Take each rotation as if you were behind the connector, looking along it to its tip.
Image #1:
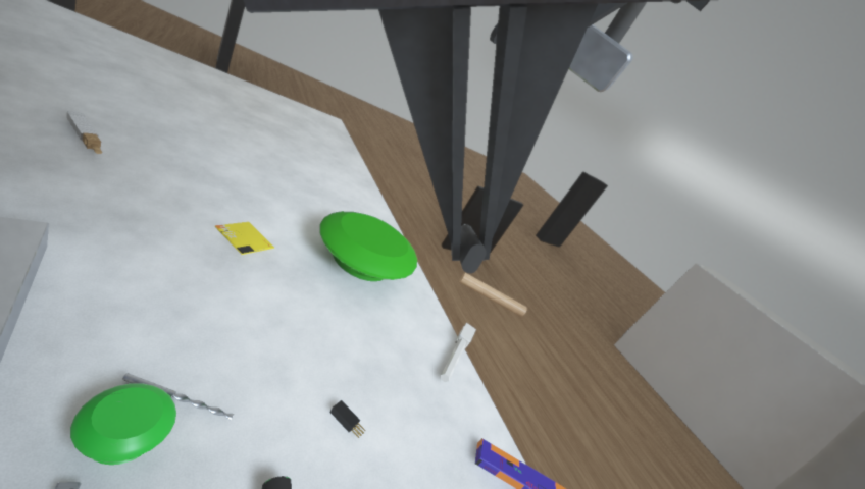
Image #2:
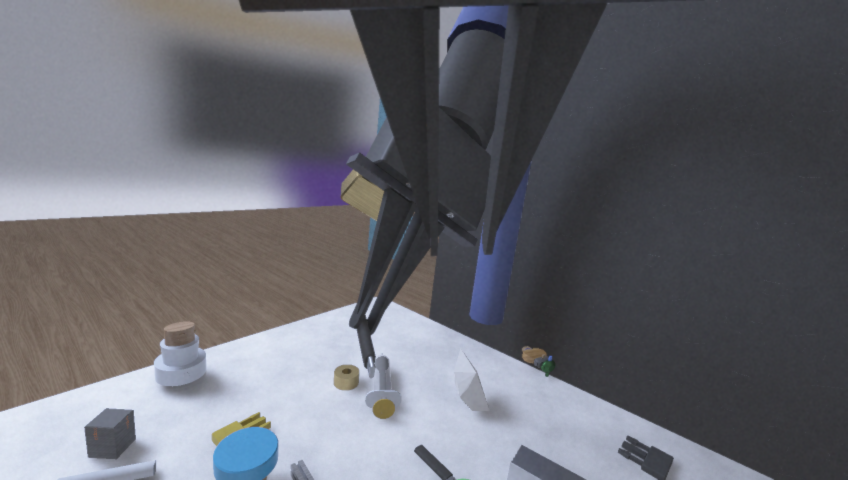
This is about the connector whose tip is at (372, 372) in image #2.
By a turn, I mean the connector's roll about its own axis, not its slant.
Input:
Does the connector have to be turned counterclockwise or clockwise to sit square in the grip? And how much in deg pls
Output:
31° counterclockwise
